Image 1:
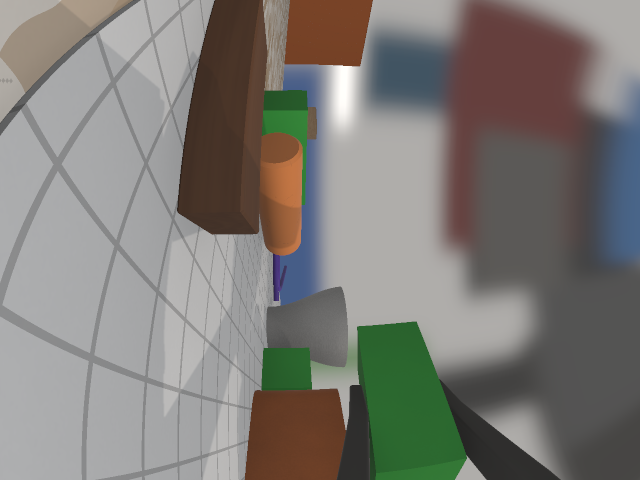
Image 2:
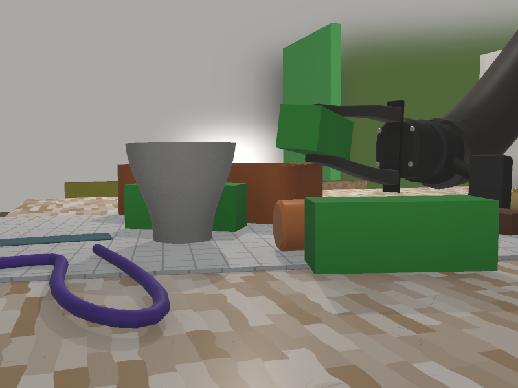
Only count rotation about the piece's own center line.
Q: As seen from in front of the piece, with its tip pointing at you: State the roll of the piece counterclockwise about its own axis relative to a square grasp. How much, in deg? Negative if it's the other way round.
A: -3.5
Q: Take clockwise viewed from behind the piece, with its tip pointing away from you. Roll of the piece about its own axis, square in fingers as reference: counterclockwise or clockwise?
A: Counterclockwise
